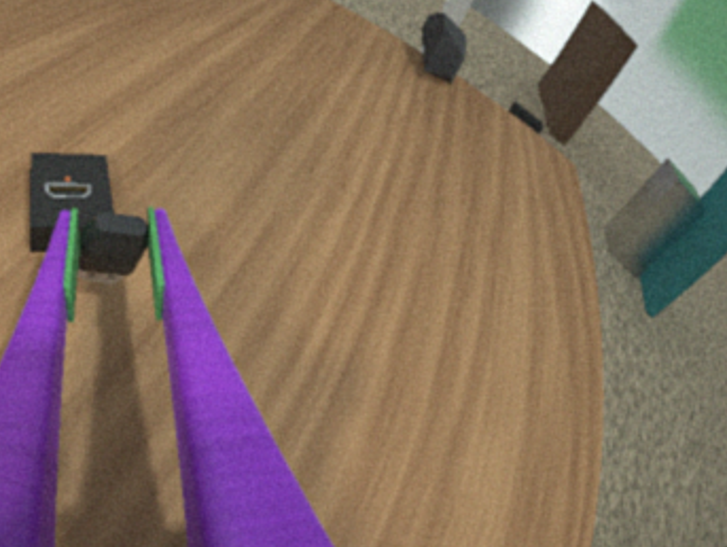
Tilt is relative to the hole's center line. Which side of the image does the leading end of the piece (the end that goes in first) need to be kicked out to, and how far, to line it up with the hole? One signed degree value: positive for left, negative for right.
-4.6°
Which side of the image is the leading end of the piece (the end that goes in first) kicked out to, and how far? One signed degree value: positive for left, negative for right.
4.6°
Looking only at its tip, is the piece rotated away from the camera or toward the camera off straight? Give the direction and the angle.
Away from the camera, 5.3°
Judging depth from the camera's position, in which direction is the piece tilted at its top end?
Toward the camera's position
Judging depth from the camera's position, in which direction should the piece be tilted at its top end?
Away from the camera's position
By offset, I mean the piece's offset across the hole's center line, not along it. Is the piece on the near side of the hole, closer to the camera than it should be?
Yes
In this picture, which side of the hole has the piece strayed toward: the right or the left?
It has strayed toward the right.
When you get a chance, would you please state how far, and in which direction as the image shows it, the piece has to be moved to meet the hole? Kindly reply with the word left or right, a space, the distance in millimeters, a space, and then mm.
left 14.8 mm
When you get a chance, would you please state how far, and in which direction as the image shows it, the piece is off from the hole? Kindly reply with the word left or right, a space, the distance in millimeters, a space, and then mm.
right 14.8 mm
